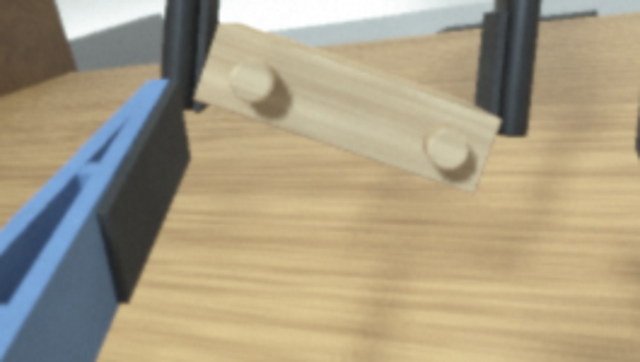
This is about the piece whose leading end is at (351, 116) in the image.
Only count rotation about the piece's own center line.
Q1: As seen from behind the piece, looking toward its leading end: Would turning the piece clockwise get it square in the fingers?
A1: yes

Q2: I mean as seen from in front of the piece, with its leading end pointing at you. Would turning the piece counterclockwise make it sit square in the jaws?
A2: yes

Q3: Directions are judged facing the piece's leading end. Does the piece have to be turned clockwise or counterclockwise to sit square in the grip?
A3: counterclockwise
